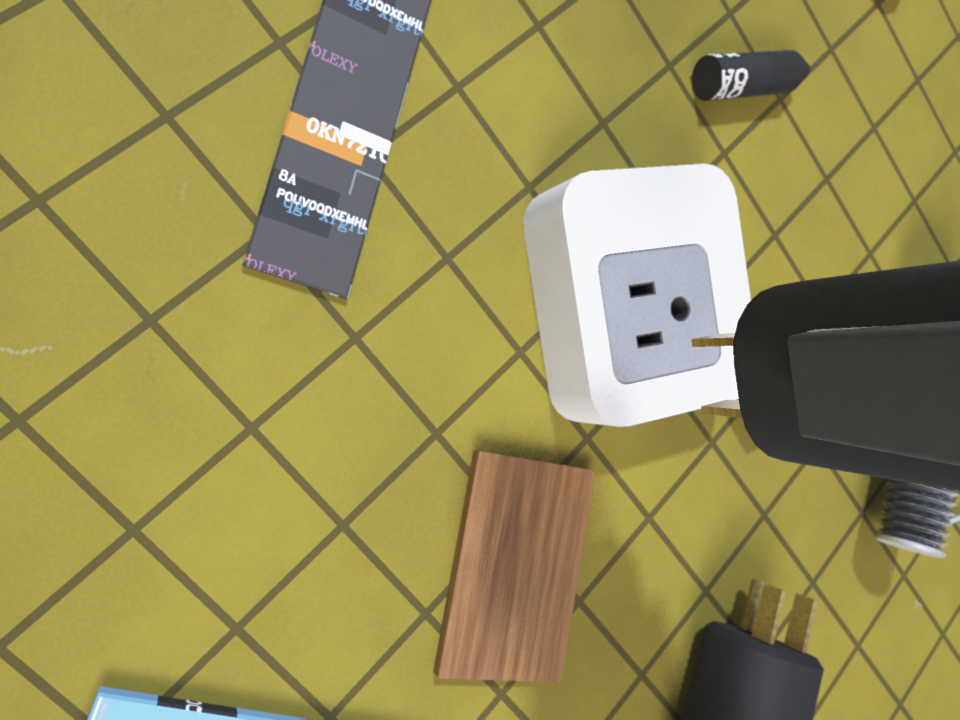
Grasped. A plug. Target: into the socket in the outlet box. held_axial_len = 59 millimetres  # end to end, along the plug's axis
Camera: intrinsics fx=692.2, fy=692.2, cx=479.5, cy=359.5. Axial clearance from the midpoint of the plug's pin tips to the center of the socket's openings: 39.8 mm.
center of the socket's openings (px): (662, 312)
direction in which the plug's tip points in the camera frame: [-0.39, 0.00, 0.92]
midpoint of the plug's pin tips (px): (729, 368)
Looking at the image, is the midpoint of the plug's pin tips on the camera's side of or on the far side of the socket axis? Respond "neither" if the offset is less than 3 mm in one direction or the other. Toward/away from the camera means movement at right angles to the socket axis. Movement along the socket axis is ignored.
camera's side
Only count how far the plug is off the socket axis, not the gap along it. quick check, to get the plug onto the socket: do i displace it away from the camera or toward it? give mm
away from the camera, 17 mm
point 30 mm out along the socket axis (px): (752, 300)
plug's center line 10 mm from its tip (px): (769, 369)
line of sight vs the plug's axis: 42 degrees
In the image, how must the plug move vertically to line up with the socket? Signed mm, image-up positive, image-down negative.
+13 mm
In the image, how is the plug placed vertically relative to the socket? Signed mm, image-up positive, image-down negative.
-13 mm
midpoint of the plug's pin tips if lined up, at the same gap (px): (789, 295)
